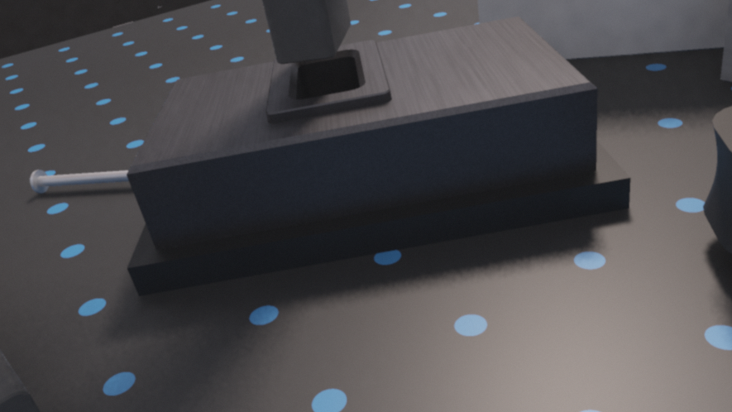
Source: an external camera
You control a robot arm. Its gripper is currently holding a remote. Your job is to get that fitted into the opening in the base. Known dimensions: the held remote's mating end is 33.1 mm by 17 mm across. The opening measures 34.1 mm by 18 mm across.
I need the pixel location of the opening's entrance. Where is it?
[325, 72]
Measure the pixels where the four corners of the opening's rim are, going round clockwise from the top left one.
[296, 60], [353, 49], [360, 86], [294, 98]
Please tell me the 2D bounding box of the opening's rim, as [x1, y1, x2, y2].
[294, 49, 360, 98]
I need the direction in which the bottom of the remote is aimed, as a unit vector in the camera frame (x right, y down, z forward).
[0.16, 0.84, 0.51]
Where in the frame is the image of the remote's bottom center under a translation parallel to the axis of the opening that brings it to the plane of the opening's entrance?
[321, 66]
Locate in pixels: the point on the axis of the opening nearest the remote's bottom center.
[321, 48]
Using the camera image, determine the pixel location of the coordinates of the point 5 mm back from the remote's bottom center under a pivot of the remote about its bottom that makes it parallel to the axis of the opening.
[312, 26]
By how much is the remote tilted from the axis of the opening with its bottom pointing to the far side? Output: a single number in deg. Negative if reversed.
0
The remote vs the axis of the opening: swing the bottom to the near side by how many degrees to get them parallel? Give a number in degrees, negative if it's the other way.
0
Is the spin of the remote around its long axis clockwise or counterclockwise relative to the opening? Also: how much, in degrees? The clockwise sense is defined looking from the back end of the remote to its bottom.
Clockwise, 11 degrees
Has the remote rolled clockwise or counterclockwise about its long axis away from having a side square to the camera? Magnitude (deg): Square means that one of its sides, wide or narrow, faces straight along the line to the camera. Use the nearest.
Clockwise, 14 degrees
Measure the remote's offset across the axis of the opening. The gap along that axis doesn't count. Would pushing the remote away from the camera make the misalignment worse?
Yes
